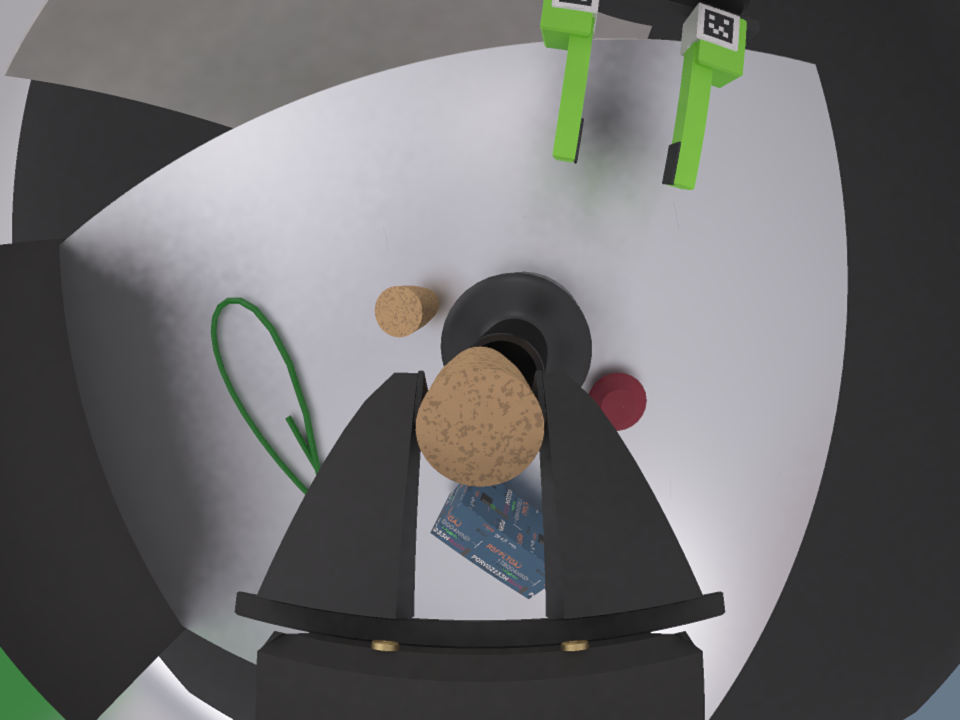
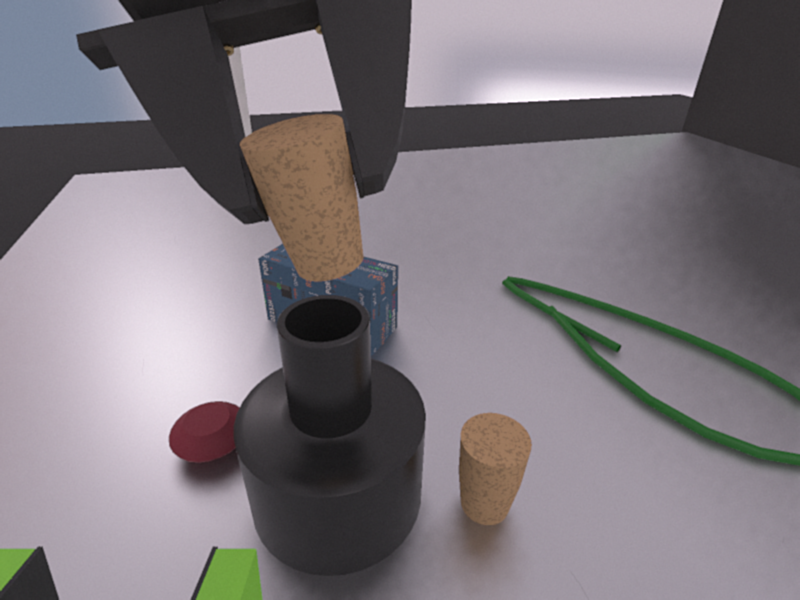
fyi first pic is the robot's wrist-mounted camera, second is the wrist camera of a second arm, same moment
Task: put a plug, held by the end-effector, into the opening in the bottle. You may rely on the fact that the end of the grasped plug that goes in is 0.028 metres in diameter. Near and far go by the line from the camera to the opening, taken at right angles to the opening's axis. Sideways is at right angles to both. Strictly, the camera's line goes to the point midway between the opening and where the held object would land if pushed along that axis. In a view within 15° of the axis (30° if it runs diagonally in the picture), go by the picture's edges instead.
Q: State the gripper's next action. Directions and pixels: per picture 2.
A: Tilt the plug's rear end 11 degrees to the right, pivoting on its leading end. Move the plug 3.9 mm to the left and 5.5 mm away from the viewer. Then push it straight in.
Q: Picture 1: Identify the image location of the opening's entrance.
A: (501, 375)
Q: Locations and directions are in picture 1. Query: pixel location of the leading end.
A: (480, 379)
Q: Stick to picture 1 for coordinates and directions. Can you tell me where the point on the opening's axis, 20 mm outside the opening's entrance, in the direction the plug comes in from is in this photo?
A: (494, 390)
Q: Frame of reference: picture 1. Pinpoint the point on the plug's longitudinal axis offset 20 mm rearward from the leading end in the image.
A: (480, 398)
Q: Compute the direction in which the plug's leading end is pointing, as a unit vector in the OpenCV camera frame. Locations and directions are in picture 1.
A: [0.00, -0.22, 0.98]
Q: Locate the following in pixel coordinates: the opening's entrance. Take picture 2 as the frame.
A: (323, 318)
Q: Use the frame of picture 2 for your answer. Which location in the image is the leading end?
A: (330, 262)
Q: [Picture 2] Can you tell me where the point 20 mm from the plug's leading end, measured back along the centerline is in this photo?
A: (314, 207)
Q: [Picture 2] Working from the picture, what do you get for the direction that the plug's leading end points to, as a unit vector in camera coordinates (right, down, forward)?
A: [0.18, 0.81, 0.56]
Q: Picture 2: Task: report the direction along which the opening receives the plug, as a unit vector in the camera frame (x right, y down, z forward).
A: [-0.01, 0.85, 0.53]
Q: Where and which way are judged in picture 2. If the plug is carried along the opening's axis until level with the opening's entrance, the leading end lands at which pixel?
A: (334, 326)
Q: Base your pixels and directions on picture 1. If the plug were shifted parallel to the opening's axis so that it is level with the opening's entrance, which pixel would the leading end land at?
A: (492, 361)
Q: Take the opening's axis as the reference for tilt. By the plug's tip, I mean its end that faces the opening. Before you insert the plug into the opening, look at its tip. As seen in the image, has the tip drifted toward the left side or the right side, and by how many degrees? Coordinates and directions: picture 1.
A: The left side, 9 degrees
